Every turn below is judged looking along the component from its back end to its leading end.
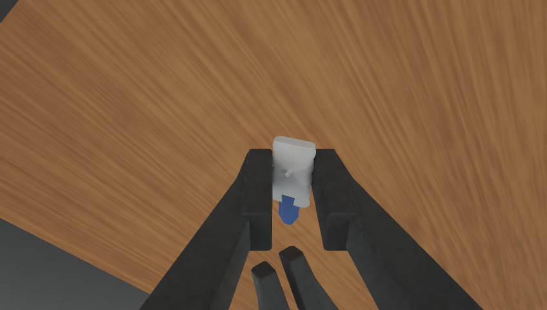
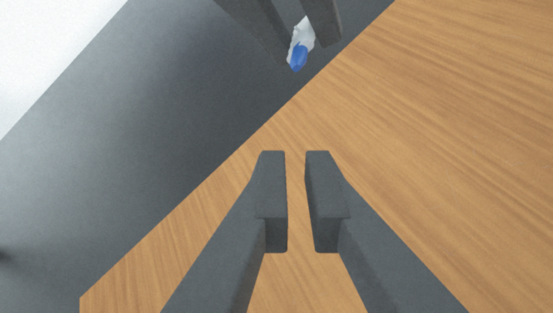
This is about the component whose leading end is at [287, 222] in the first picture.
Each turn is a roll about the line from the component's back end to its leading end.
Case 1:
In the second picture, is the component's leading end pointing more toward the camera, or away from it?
toward
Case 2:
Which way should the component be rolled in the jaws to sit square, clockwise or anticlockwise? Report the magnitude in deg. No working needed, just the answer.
anticlockwise, 22 degrees
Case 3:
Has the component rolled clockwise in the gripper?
yes
